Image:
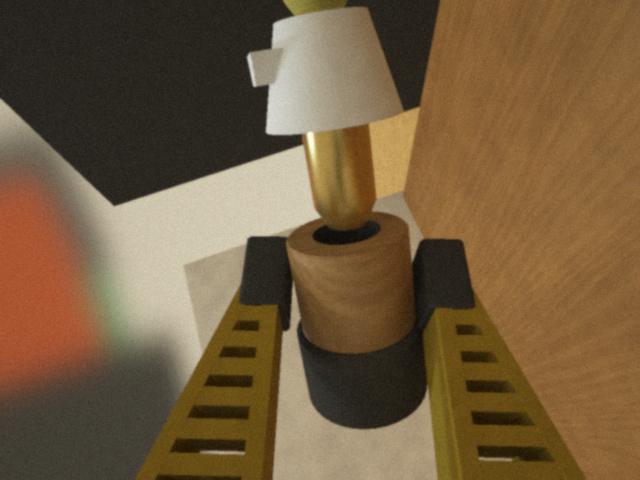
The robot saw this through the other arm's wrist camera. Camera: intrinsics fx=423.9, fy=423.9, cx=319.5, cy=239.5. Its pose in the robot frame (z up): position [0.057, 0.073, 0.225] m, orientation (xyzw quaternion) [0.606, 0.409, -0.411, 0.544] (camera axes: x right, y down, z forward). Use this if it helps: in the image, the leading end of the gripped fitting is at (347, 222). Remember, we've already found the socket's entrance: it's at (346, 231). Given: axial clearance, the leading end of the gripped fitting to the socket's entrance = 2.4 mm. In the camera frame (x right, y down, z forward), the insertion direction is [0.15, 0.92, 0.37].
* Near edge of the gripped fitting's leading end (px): (348, 229)
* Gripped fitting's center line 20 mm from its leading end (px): (334, 122)
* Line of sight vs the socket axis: 69 deg
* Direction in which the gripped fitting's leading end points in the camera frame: [0.15, 0.92, 0.37]
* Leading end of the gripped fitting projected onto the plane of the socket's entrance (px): (349, 233)
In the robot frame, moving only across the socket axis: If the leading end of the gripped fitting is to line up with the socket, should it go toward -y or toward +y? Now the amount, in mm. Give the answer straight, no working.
1.7 mm -y
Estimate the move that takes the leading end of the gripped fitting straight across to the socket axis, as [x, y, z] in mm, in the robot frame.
[-0.8, -1.7, 0.1]
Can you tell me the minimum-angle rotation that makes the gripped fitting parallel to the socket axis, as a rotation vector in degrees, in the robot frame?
[0, 0, 0]
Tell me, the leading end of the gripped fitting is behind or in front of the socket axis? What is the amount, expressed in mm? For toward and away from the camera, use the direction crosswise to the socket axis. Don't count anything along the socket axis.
1.8 mm in front
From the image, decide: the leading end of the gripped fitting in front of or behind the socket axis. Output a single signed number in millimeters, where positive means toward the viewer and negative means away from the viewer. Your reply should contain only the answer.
1.8
